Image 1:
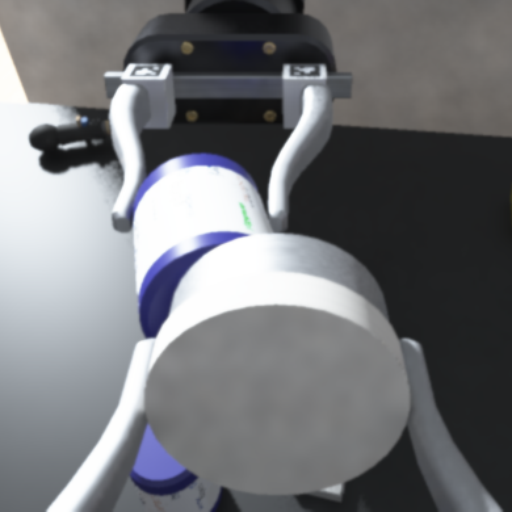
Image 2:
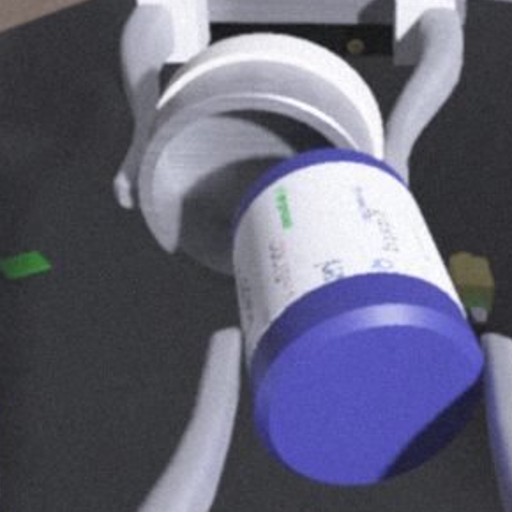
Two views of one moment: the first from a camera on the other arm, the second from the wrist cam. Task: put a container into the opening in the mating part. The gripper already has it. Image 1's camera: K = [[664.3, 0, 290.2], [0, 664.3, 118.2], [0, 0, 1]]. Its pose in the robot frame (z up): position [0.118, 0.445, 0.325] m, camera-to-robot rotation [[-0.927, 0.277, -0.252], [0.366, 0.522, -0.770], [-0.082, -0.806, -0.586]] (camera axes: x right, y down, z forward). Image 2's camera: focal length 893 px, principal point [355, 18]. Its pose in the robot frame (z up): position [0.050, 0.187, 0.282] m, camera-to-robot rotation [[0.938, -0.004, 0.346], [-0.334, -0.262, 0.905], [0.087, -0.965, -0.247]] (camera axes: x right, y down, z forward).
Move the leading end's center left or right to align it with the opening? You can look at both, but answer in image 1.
Right
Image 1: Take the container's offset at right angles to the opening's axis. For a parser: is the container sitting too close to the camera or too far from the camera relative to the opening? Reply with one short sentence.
It is too far from the camera.
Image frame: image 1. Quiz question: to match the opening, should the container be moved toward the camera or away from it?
Toward it
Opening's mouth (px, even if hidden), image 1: [279, 321]
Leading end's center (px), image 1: [219, 313]
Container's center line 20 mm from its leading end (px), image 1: [208, 261]
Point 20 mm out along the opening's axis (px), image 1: [280, 266]
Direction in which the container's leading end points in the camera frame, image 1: [0.24, 0.42, -0.87]
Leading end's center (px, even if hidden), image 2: [322, 221]
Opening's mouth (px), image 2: [255, 198]
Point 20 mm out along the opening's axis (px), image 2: [241, 262]
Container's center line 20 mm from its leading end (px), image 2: [341, 288]
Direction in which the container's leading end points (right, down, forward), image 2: [-0.20, -0.40, 0.89]
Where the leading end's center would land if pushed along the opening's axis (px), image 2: [324, 206]
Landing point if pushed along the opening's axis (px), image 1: [217, 327]
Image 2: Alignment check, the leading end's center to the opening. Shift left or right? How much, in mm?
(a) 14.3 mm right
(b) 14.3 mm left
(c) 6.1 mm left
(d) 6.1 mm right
b
